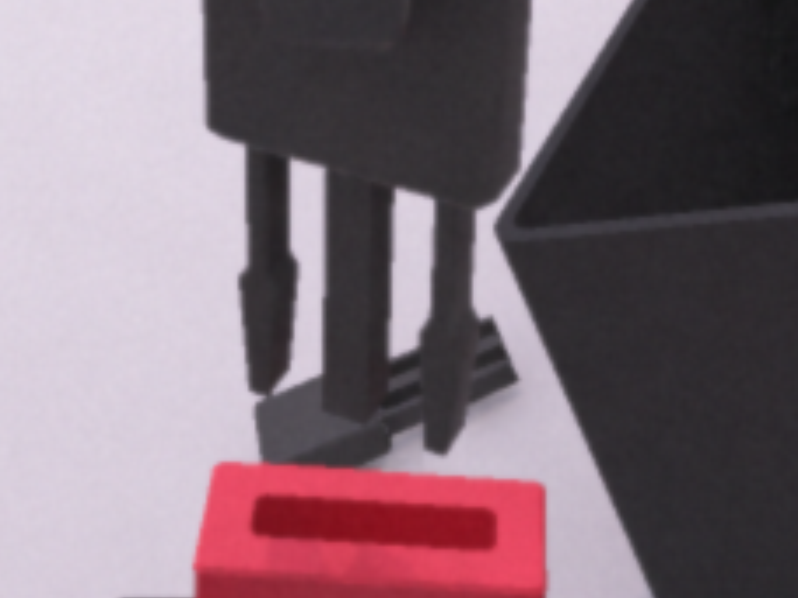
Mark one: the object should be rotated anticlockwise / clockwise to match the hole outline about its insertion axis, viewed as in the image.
anticlockwise
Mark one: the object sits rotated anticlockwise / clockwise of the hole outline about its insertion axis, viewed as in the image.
clockwise
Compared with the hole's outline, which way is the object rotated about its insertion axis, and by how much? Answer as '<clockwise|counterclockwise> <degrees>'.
clockwise 21
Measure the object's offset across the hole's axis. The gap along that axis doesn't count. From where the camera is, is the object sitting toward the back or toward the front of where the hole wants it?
back
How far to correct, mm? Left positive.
-1.6 mm
